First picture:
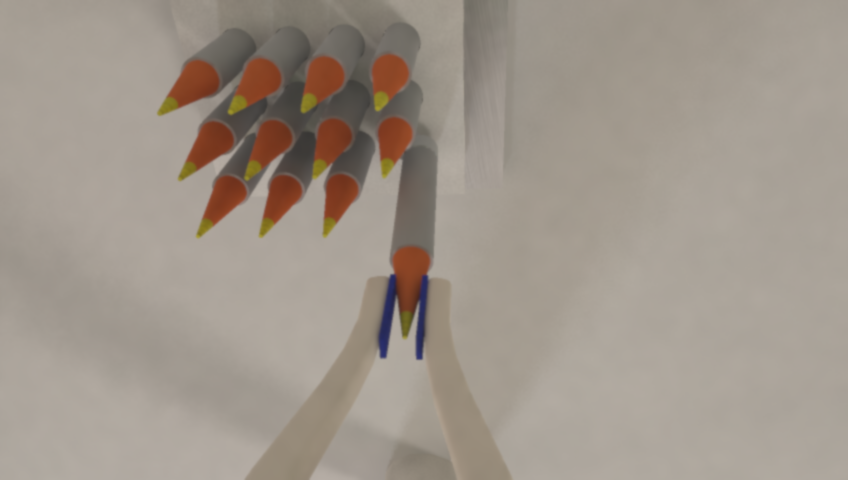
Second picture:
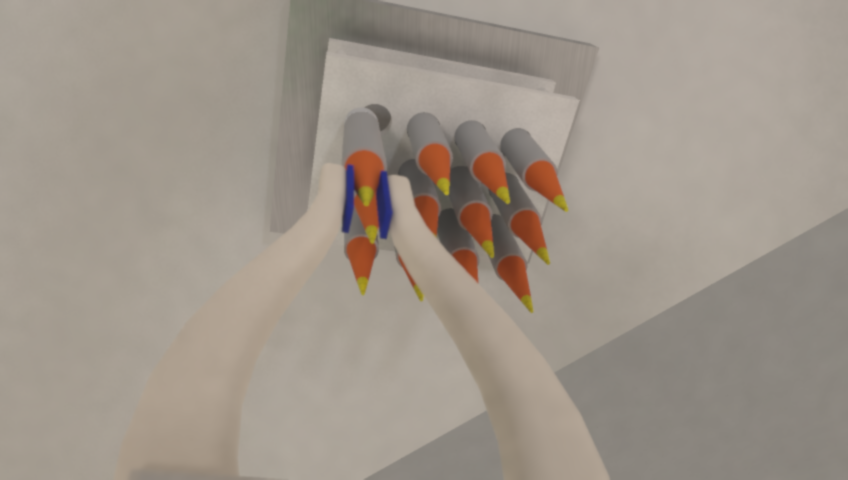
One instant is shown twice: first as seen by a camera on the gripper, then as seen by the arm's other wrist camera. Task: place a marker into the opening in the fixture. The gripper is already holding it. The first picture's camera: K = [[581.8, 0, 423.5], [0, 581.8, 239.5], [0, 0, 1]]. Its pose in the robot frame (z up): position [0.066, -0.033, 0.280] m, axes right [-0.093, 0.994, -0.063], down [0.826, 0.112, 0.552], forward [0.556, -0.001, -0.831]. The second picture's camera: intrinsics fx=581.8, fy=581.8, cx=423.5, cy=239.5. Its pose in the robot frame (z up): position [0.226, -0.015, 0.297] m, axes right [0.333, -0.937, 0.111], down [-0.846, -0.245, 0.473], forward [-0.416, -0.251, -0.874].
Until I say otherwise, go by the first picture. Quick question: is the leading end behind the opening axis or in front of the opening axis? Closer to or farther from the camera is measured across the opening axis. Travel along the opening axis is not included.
In front
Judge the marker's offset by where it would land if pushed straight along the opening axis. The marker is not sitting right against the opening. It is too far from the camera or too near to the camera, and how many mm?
Too near to the camera, by 1.9 mm.
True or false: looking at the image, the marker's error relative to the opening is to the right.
True
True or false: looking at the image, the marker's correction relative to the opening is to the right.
False
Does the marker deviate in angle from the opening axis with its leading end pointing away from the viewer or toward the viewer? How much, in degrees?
Toward, 5°
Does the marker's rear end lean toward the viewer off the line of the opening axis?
No
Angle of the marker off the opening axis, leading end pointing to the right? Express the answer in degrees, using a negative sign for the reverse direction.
-2
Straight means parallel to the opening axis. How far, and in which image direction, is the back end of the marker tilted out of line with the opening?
2° to the right
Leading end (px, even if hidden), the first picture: [421, 148]
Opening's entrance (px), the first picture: [408, 145]
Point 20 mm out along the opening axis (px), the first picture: [403, 168]
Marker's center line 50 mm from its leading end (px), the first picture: [414, 228]
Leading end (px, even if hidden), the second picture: [361, 123]
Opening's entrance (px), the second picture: [374, 120]
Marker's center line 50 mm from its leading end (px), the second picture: [363, 155]
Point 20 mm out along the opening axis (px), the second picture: [376, 136]
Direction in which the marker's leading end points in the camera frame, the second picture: [-0.11, -0.38, 0.92]
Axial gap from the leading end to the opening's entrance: 4.8 mm
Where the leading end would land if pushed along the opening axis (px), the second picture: [361, 120]
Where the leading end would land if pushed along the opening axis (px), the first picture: [422, 143]
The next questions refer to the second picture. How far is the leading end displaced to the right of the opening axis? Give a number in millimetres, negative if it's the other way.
-5.4
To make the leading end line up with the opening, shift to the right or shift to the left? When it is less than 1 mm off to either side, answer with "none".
Right
